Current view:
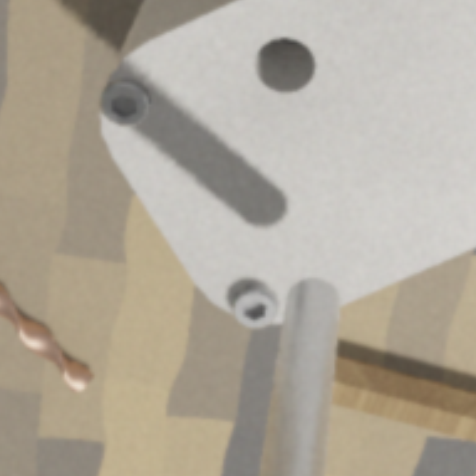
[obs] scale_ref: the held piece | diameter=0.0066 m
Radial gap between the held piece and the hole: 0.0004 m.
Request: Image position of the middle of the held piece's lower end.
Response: [313, 300]
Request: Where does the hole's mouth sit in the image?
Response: [285, 65]
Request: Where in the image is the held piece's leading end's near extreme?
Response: [316, 278]
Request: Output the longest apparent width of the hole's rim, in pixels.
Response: 61 px
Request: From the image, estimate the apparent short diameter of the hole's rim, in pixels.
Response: 55 px
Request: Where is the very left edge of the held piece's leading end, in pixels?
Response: [286, 297]
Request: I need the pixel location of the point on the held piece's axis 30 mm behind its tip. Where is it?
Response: [293, 465]
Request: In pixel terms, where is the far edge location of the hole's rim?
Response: [281, 92]
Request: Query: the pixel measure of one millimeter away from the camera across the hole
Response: 7.5
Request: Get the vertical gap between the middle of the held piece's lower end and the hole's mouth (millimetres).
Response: 11.1 mm
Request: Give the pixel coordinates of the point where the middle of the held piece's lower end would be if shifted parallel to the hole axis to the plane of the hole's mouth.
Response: [318, 252]
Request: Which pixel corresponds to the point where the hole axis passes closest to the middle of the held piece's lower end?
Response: [278, 104]
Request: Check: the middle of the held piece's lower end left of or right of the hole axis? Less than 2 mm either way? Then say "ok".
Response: Right
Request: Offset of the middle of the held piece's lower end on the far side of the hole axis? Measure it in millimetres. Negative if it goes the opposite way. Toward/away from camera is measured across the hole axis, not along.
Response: 25.7
